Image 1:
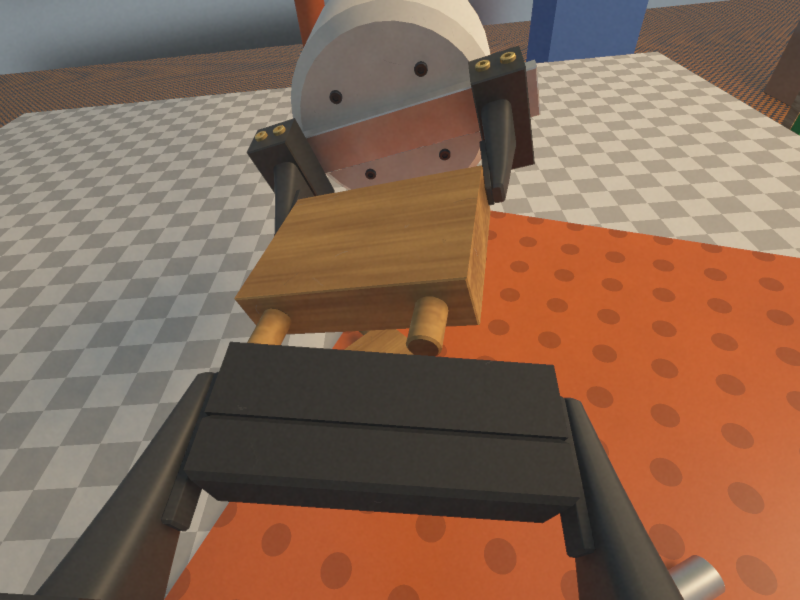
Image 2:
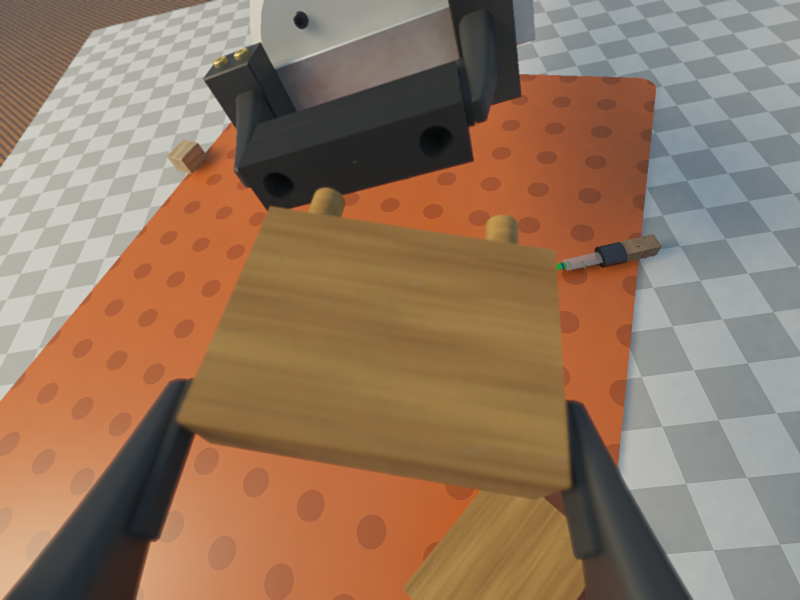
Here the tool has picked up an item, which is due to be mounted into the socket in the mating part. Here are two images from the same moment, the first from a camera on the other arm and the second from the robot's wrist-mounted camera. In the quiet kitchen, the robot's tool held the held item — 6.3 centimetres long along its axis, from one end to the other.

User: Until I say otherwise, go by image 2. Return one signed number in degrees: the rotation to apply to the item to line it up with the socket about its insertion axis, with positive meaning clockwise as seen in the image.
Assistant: -22
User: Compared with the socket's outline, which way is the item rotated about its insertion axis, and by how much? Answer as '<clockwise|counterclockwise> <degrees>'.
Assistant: clockwise 22
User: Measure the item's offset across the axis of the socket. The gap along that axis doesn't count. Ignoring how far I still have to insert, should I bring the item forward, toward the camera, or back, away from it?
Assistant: I should bring it forward.
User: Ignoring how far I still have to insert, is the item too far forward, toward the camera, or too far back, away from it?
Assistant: It's too far back.
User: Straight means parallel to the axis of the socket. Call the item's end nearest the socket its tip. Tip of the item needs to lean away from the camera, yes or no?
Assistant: Yes
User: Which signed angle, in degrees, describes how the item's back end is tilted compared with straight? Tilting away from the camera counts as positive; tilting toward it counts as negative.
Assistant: +7°
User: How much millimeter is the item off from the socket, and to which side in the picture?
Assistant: 17.2 mm to the right
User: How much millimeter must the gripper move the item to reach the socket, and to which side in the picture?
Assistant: 17.2 mm to the left
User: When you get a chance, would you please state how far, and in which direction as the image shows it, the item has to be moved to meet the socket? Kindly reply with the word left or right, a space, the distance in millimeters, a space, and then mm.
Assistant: left 17.2 mm
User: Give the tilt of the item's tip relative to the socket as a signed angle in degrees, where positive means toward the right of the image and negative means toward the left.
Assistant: +6°
